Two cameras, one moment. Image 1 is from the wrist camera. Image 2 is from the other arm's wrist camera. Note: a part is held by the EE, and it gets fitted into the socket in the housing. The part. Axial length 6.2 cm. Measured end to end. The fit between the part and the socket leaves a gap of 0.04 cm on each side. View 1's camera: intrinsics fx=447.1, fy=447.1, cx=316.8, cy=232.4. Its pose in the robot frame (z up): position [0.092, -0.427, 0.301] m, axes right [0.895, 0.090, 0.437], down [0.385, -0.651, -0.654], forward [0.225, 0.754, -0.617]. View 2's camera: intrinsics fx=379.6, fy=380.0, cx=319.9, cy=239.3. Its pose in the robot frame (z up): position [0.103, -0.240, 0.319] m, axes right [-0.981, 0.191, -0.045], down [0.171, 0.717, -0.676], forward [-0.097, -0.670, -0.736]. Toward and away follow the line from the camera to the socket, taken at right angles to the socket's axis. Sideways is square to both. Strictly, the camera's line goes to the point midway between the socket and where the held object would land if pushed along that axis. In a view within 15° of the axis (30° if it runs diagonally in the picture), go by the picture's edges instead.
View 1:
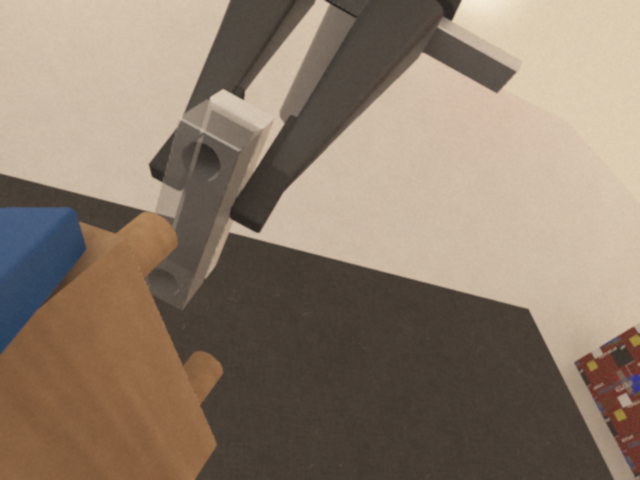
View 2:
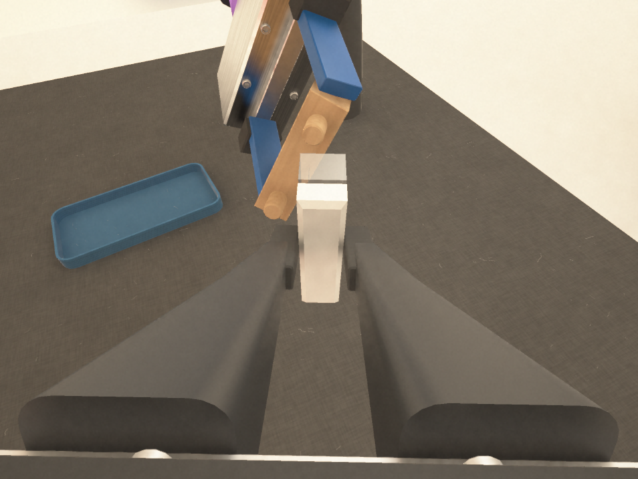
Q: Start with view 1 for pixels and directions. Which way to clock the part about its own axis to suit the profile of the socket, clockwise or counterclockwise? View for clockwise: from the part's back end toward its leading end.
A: Clockwise

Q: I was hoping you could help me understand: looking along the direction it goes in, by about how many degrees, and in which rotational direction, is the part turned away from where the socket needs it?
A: 25° counterclockwise

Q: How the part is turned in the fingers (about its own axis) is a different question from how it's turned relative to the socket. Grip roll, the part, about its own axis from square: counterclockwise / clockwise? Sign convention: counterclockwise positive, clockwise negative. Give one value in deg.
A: -1

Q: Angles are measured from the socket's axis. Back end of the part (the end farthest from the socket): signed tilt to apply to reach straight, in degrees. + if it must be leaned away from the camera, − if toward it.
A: -13°

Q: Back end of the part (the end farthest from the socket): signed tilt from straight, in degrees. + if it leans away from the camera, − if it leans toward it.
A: 13°

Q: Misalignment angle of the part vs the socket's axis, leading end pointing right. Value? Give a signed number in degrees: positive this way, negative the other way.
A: 4

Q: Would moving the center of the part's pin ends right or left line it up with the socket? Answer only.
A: Left

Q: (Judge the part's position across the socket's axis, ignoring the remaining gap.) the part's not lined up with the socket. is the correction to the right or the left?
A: to the left

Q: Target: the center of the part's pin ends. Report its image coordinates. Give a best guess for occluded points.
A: (188, 304)

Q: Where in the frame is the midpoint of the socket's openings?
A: (180, 228)

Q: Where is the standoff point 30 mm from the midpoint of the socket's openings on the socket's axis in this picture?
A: (102, 308)

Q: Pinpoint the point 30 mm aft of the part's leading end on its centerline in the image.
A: (75, 430)

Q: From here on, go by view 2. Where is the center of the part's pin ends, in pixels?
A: (290, 177)

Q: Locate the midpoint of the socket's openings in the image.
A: (321, 212)

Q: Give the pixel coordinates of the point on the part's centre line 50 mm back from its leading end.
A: (310, 130)

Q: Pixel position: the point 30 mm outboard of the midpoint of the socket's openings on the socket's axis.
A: (322, 163)

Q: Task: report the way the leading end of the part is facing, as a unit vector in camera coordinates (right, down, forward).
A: [-0.14, 0.61, -0.78]

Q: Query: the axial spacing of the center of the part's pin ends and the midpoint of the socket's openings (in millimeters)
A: 20 mm

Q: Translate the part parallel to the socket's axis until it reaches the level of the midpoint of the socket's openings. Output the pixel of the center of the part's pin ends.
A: (287, 211)

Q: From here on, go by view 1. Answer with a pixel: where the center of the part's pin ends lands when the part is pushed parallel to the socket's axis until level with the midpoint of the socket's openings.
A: (227, 252)

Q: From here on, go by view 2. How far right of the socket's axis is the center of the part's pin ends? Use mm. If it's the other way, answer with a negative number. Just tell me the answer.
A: -13

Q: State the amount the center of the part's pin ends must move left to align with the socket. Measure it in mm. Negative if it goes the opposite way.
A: -13
